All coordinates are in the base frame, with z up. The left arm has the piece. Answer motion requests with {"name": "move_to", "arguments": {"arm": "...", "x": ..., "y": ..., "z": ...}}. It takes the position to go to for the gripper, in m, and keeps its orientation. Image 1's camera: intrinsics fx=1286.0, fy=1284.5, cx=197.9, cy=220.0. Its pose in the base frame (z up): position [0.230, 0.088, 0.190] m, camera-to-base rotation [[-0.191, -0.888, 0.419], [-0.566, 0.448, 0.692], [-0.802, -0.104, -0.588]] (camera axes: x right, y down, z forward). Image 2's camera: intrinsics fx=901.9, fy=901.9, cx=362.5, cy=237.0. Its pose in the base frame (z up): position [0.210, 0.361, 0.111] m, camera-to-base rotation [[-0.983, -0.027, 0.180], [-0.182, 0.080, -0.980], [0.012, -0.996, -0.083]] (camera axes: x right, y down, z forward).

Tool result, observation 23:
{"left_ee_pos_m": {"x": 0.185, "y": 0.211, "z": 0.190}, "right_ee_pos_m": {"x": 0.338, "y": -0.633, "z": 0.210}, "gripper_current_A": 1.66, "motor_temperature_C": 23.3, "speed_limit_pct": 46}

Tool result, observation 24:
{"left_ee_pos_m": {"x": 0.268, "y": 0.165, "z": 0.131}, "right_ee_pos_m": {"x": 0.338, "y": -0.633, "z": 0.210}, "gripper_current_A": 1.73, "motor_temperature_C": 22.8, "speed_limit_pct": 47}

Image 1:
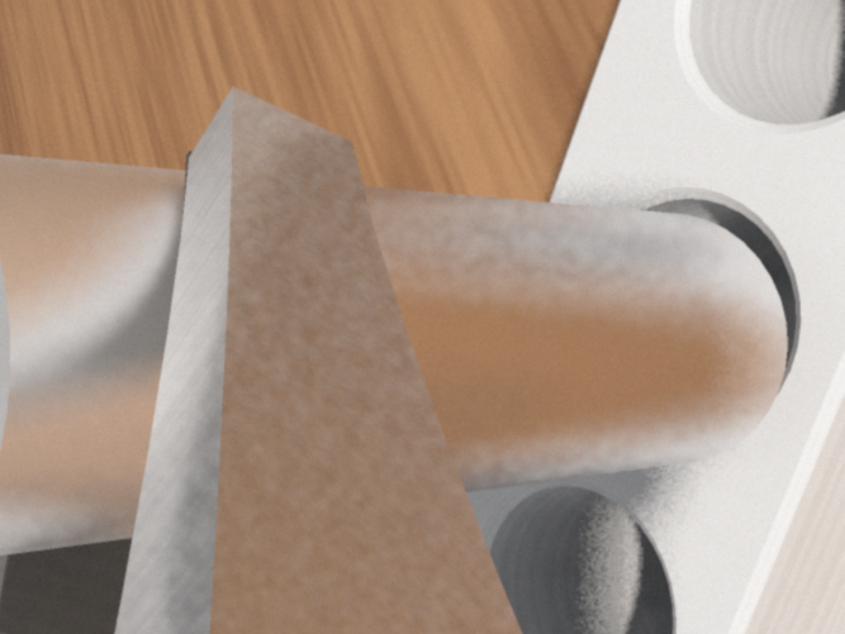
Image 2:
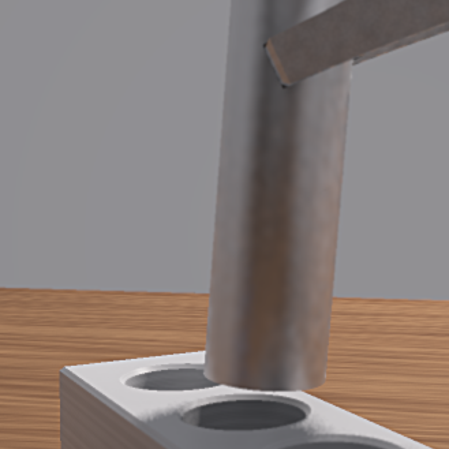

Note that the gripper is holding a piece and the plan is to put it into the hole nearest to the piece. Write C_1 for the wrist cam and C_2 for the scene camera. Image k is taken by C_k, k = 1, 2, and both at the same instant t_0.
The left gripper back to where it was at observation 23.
{"name": "move_to", "arguments": {"arm": "left", "x": 0.185, "y": 0.211, "z": 0.190}}
